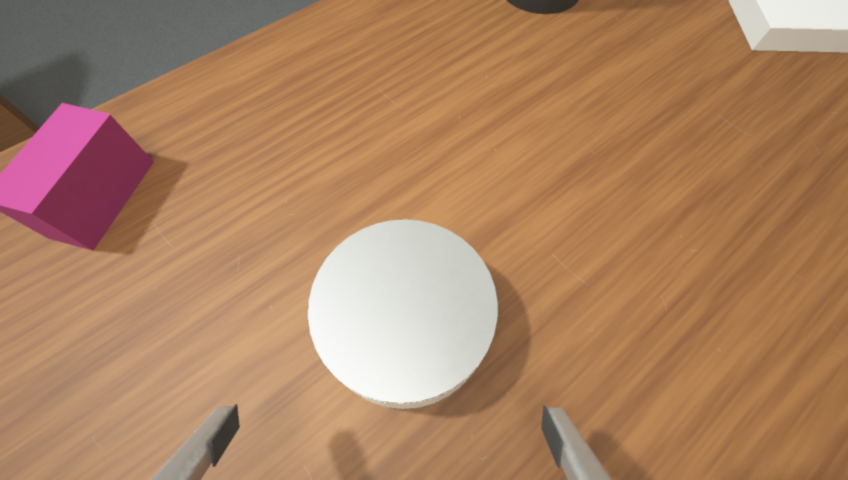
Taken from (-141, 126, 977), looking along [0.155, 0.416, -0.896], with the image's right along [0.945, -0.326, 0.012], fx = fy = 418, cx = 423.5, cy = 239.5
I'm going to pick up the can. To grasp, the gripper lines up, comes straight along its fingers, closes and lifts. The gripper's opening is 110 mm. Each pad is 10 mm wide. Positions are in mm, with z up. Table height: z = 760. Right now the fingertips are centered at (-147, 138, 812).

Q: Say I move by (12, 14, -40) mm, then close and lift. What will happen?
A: It slips out as the fingers close.

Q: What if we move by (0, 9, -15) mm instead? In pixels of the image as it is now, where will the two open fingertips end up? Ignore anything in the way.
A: (249, 394) and (522, 395)

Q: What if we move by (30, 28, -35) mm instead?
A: (322, 338) and (553, 339)

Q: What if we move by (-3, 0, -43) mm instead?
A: (268, 424) and (510, 425)

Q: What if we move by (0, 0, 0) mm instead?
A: (239, 415) and (542, 417)
